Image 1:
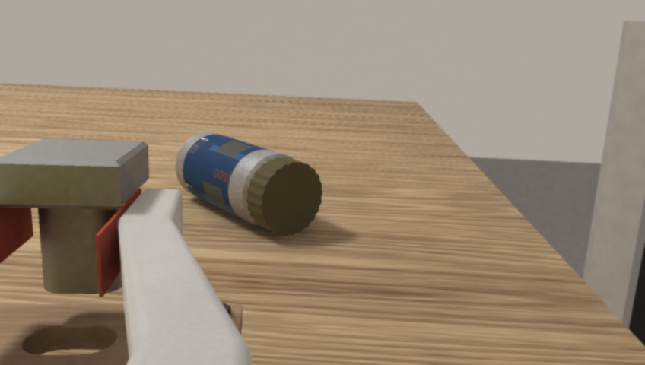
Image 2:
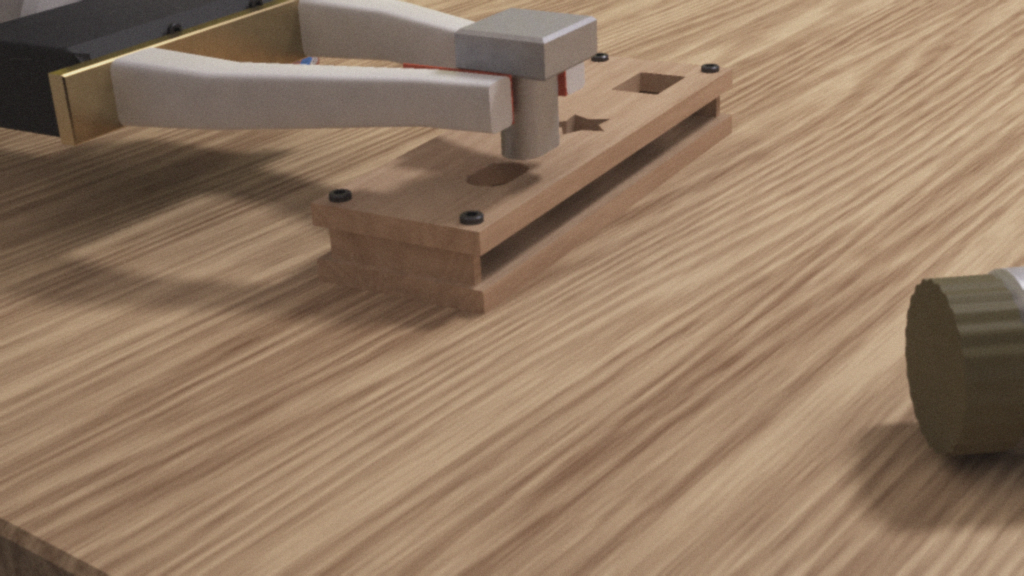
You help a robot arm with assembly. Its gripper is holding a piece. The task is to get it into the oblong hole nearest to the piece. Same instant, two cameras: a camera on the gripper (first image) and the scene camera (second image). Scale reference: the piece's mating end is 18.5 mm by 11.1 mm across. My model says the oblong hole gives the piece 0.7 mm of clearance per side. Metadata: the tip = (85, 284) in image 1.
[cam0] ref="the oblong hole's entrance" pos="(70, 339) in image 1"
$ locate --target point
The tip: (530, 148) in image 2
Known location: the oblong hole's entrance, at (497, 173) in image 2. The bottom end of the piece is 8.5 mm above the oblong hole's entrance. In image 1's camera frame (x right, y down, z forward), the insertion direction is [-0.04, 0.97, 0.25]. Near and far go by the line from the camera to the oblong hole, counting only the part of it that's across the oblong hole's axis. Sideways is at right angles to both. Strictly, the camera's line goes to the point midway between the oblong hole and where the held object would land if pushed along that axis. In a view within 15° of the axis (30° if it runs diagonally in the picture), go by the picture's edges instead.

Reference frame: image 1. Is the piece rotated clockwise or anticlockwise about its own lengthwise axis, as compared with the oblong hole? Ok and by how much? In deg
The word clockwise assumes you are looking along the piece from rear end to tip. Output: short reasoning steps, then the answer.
Across its tip, its midline runs from (46, 283) to (123, 284)
Matched to the oblong hole, that would run from (45, 284) to (124, 284)
So it's rolled about 1° clockwise
Final answer: 1 degree clockwise
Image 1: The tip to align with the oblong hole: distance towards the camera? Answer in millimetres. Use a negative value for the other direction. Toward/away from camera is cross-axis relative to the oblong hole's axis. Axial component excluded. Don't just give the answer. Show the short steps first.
Image 1: tip at (85, 284), oblong hole at (70, 339)
Image 2: tip at (530, 148), oblong hole at (497, 173)
Let g be the gap along the axis, d the offset away from image 1's camera, and s the offset to the right in image 1
s ≈ 4.0 mm
In image 1 it looks 12.3 mm out along the axis: 0.89 g + 0.46 d - 0.01 s = 12.3
In image 2 it looks 9.1 mm across the axis (right is positive): 0.97 d - 0.24 s = 9.1
Solving: g = 8.5 mm, d = 10.4 mm
Final answer: 10.4
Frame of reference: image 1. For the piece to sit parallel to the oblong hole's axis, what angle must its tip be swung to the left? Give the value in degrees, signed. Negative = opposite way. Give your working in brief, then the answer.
Tip at (85, 284)
30 mm back along its center line: (77, 162)
If it were straight, that would be at (77, 162)
The difference has a component of 0.5 px to the right
At about 4.73 px/mm, that's 0.5 / 4.73 = 0.1 mm
Its rear end leans asin(0.1 / 30) = 0° that way
Final answer: 0
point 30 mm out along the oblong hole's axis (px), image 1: (61, 212)
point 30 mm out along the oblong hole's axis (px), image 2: (490, 63)
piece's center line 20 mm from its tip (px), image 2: (527, 73)
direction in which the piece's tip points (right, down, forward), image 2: [0.04, 0.91, 0.40]
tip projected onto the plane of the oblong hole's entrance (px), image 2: (532, 179)
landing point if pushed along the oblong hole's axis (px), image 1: (87, 316)
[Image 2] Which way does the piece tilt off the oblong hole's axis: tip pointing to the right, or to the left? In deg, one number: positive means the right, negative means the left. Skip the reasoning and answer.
-1
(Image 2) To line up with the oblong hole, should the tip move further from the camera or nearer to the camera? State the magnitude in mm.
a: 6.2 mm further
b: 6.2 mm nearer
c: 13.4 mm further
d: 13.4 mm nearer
a
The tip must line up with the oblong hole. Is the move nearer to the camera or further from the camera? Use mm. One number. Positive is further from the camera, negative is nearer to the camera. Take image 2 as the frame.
6.2
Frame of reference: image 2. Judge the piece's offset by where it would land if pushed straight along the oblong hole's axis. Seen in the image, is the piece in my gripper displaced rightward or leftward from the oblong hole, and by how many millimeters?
Rightward, 9.2 mm
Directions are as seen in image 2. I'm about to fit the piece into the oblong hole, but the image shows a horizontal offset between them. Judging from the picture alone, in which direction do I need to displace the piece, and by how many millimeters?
Left, 9.2 mm.
